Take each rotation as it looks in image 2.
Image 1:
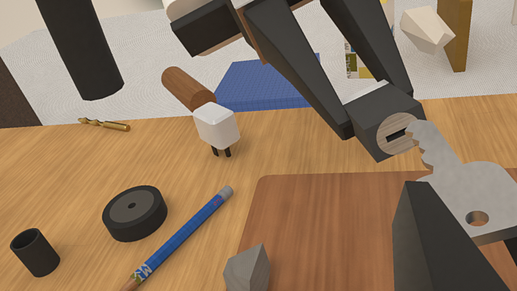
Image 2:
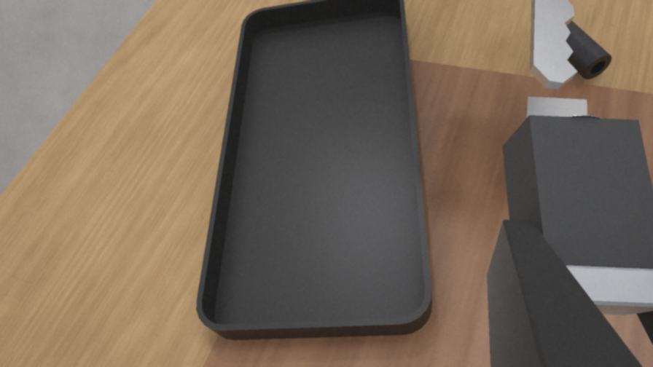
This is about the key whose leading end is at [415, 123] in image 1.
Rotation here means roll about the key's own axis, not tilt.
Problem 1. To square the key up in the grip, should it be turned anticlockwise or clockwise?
Anticlockwise

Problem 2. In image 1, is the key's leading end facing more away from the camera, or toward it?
Away
